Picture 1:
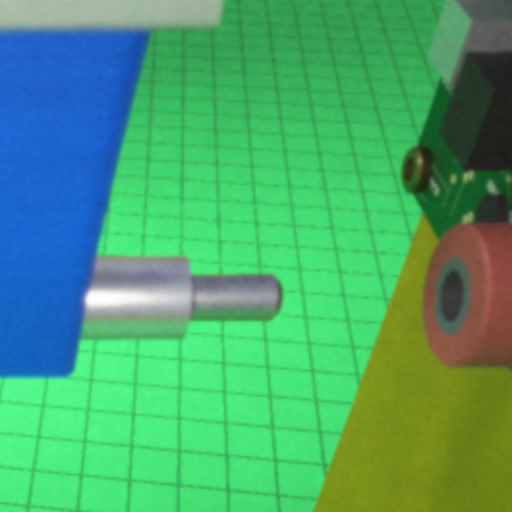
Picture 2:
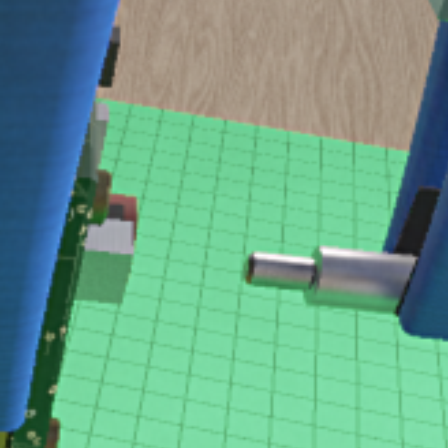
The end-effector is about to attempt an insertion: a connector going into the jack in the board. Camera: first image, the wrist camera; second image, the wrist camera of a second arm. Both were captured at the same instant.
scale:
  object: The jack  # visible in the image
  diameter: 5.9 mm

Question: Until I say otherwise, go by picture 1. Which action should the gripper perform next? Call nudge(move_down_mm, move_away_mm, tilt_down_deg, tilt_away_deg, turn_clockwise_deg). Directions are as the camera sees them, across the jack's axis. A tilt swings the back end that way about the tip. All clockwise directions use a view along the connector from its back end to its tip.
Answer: nudge(0.0, -1.4, 0, 0, 0)
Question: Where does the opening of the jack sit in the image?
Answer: (452, 296)
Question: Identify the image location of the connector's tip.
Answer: (278, 297)
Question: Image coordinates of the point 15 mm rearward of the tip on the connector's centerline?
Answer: (148, 298)
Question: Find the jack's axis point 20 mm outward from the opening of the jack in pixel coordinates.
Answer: (276, 297)
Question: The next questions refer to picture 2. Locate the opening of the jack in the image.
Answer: (128, 246)
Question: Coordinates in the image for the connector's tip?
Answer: (245, 268)
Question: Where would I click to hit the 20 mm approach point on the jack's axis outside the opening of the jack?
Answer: (250, 260)
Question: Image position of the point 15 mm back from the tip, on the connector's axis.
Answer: (337, 278)
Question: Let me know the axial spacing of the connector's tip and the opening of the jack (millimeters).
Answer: 19.4
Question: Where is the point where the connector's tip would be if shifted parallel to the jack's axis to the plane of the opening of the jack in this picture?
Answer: (128, 254)
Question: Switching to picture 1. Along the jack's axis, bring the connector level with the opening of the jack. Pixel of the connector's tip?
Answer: (446, 296)
